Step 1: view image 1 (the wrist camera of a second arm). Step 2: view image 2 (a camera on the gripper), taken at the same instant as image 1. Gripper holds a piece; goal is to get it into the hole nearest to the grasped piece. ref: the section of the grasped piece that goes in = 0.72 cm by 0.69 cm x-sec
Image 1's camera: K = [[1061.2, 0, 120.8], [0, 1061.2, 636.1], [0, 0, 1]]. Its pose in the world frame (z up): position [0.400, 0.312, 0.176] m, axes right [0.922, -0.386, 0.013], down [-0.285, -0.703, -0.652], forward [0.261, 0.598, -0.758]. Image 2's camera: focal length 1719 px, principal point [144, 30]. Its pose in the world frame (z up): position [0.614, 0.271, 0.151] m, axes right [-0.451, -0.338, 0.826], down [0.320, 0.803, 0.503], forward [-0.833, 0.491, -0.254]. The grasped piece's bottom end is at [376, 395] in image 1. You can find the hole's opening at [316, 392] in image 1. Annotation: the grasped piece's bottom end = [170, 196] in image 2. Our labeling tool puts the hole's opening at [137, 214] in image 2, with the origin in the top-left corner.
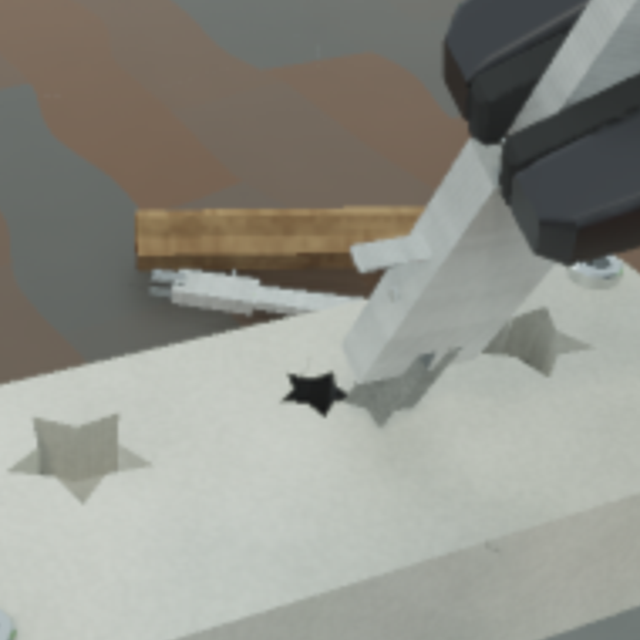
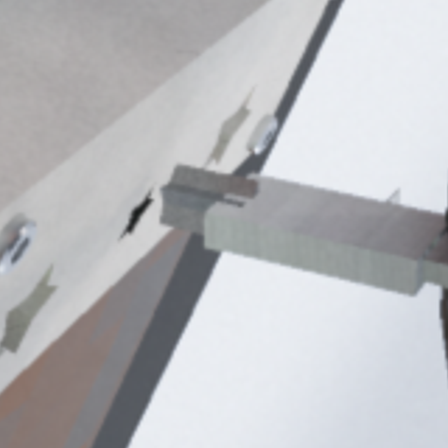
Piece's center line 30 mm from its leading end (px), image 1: [545, 165]
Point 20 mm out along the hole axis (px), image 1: [350, 204]
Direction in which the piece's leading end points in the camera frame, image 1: [-0.18, 0.33, 0.93]
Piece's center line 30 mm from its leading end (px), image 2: [424, 253]
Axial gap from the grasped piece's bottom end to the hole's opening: 3.3 mm
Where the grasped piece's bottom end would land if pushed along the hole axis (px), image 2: [147, 180]
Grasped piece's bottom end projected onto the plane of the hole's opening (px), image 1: [369, 423]
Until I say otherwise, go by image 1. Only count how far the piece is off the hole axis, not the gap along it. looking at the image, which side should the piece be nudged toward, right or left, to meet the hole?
left
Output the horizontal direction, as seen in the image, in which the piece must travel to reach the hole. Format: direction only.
left
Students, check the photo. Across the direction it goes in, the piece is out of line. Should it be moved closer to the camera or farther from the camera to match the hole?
Farther
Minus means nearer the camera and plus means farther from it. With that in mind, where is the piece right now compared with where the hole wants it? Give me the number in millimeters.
-3.6 mm
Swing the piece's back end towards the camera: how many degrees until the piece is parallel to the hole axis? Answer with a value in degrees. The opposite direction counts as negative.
-18
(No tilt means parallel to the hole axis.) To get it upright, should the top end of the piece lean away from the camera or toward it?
away
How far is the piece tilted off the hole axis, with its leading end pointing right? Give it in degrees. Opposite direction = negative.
-15
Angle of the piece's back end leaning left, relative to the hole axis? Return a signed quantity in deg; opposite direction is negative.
-15
